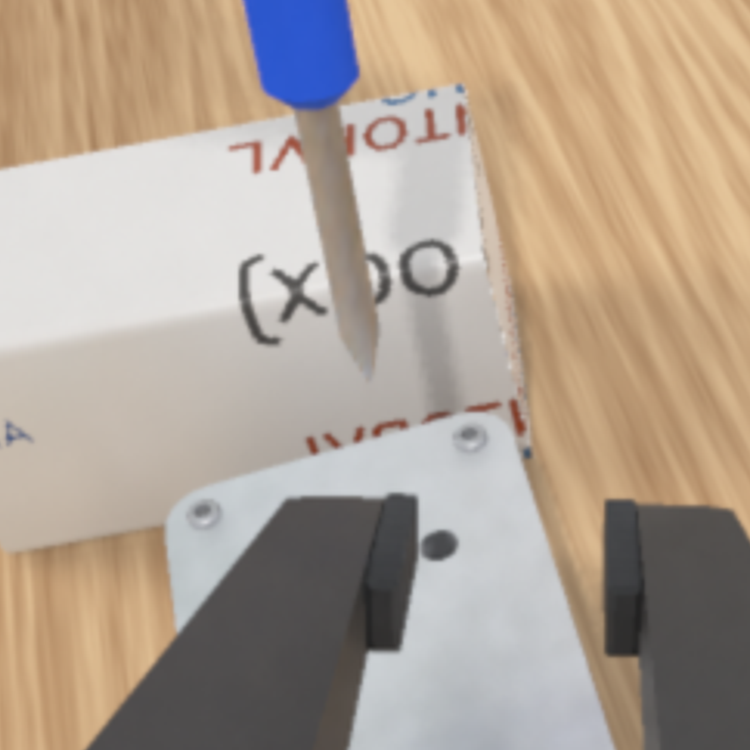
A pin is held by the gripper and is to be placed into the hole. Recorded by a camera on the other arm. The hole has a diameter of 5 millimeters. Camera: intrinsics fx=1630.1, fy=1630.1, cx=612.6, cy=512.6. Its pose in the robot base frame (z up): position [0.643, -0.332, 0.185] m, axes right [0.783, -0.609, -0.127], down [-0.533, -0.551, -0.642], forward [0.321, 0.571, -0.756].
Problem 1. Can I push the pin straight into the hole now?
Not yet. Tilt the pin's back end 6° to the left and 6° nearer to the camera, pivoting on its bottom. Shift the pin 1.6 mm to the right and 1.3 mm nearer to the camera. Then push it straight in.
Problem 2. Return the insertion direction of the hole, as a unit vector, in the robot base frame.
[0.00, 0.00, -1.00]
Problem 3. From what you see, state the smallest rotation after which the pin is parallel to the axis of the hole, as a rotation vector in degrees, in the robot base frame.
[4, -8, 0]
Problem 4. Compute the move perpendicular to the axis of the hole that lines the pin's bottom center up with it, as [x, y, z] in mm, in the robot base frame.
[1.1, -1.8, 0.0]
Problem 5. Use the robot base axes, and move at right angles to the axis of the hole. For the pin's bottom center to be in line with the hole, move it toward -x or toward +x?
+x
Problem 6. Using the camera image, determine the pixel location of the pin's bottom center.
(369, 380)
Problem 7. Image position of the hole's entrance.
(439, 545)
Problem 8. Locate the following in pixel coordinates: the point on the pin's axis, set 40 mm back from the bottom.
(305, 50)
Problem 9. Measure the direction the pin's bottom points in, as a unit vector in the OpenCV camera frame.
[0.06, 0.75, 0.66]
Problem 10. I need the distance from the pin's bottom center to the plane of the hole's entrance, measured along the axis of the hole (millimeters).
29.1 mm
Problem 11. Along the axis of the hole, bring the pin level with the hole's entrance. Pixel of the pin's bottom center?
(424, 542)
